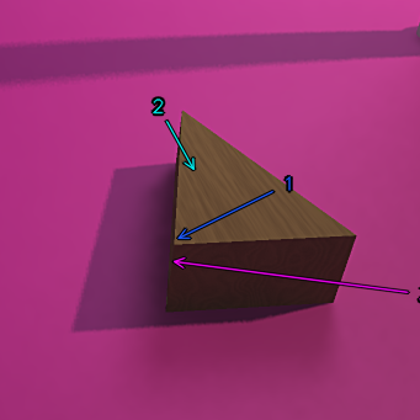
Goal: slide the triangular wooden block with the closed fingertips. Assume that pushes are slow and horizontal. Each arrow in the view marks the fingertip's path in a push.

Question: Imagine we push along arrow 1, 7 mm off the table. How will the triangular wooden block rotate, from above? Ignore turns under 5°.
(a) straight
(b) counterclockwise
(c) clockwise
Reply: b
